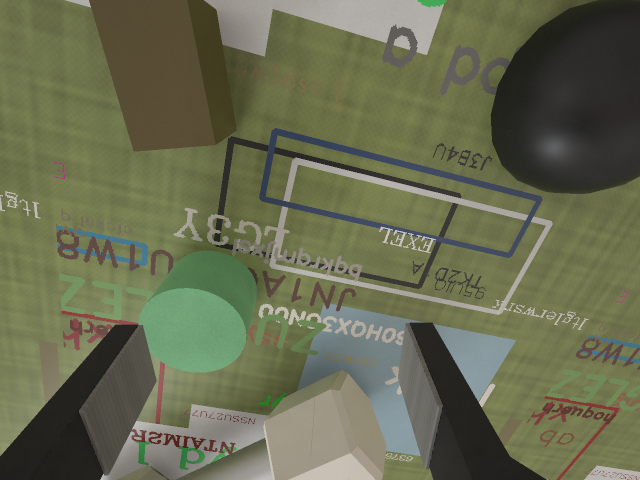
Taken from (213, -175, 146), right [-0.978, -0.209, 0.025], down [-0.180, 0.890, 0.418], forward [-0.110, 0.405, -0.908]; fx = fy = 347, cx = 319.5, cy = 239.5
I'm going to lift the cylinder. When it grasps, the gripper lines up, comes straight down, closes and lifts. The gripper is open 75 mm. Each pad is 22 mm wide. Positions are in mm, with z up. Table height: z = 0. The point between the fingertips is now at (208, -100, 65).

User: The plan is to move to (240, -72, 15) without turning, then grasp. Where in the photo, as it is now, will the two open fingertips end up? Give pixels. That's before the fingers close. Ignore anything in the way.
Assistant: (121, 311) and (288, 310)

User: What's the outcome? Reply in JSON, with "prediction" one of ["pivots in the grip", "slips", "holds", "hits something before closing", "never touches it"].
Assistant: {"prediction": "holds"}

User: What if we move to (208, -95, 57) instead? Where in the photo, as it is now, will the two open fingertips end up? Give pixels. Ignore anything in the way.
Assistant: (159, 347) and (390, 345)
